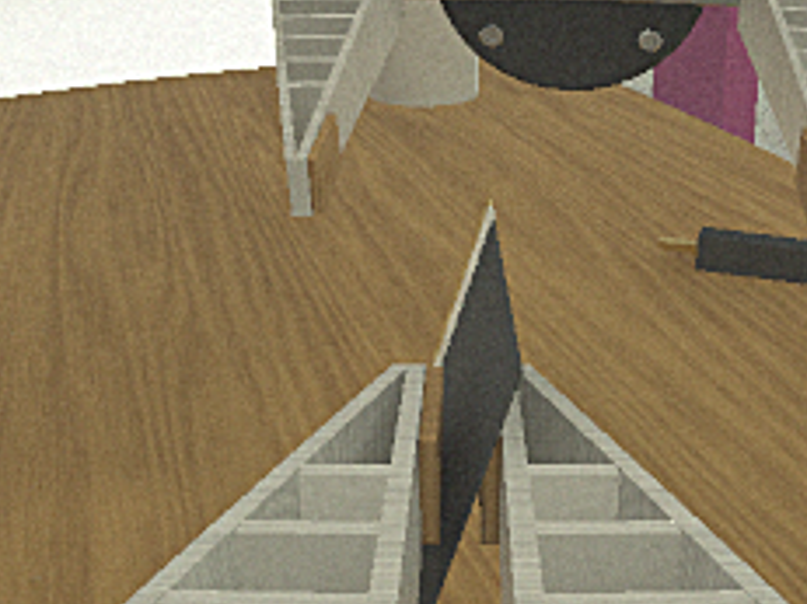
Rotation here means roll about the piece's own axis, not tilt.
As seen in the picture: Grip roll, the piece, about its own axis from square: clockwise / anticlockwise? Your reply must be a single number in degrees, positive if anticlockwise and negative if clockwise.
-18

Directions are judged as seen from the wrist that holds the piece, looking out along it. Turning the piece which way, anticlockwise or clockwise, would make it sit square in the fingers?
anticlockwise

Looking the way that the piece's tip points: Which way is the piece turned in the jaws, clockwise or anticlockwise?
clockwise

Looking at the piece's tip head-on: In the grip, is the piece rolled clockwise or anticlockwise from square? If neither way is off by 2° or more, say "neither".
anticlockwise
